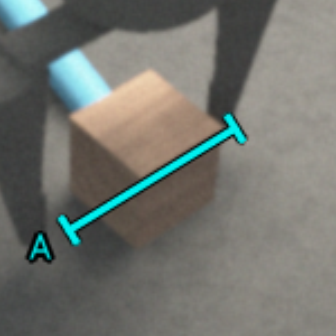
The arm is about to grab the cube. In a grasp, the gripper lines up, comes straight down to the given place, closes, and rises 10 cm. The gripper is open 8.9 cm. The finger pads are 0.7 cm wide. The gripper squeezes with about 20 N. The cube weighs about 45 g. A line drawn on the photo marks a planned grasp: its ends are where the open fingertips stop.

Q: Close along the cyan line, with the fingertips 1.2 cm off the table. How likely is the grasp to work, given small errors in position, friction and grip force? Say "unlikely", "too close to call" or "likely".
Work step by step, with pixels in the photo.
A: Open fingertips: (69, 230) and (234, 128)
Way in: clear.
The fingers overlap it by 3.0 cm from their tips.
Width at the pads: 4.1 cm
Once gripped, the pads press on it head-on.
Weight: about 45 g
Center of mass: (143, 159), 0.4 cm horizontally from the middle of where it's gripped
The pads can hold that.
Answer: likely
